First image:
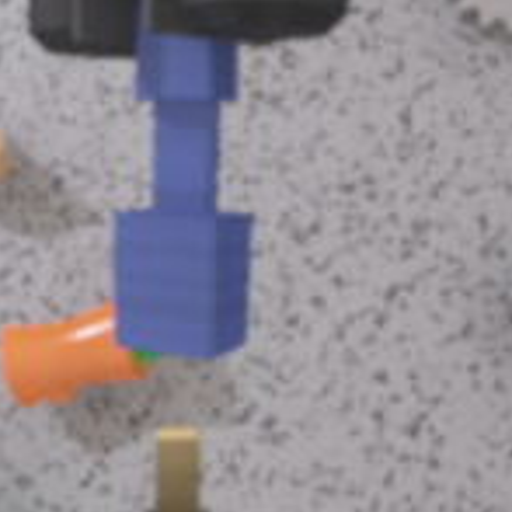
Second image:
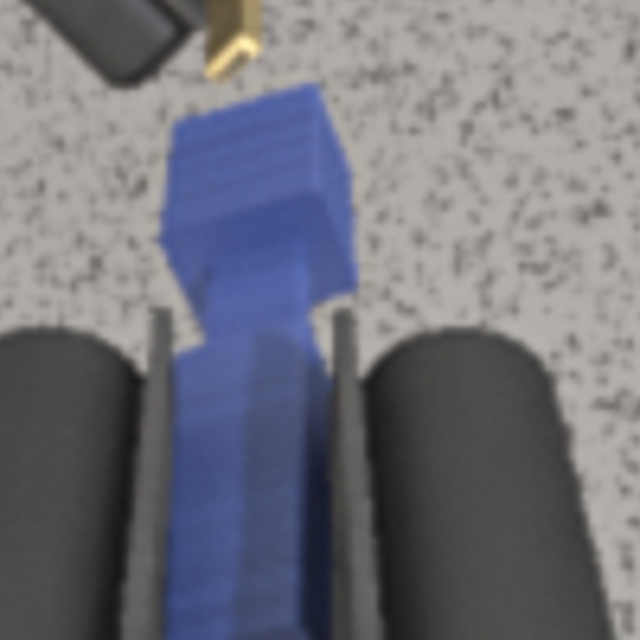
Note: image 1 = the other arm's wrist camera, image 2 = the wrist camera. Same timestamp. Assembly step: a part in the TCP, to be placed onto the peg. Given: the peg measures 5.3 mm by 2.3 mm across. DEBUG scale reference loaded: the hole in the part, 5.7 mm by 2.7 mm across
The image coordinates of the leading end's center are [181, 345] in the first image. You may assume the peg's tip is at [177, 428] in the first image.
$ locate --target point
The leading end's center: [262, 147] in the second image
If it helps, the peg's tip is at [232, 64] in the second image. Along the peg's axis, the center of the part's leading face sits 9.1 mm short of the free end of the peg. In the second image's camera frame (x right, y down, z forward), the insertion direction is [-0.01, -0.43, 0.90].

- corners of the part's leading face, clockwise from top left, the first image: [110, 346], [153, 331], [249, 344], [212, 362]
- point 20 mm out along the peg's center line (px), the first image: [177, 259]
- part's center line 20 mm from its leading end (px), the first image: [185, 177]
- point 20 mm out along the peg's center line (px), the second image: [228, 191]
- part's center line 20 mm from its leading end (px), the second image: [257, 297]
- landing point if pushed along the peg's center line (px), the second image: [262, 93]
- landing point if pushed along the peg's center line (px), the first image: [181, 417]

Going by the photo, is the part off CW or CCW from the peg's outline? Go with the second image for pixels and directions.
It's off 28° CW.

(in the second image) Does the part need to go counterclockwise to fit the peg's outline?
Yes

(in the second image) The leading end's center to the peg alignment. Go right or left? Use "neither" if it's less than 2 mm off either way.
left

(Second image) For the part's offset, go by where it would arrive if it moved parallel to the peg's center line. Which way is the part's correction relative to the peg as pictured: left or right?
Left

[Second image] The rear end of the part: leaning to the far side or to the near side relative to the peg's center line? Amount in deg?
1° to the far side

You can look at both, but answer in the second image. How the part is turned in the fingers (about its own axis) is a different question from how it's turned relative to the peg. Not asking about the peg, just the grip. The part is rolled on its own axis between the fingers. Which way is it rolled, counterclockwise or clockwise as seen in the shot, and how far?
Counterclockwise, 20°

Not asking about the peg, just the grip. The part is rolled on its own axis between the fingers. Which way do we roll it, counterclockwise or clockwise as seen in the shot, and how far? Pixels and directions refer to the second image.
Clockwise, 20°

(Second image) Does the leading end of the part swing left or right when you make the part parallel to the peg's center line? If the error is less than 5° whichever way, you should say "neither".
neither

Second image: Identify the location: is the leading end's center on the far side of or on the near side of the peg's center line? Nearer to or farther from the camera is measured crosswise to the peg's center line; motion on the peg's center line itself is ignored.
far side

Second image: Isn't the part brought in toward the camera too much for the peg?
No

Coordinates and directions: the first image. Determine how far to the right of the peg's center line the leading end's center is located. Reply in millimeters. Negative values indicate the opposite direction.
0
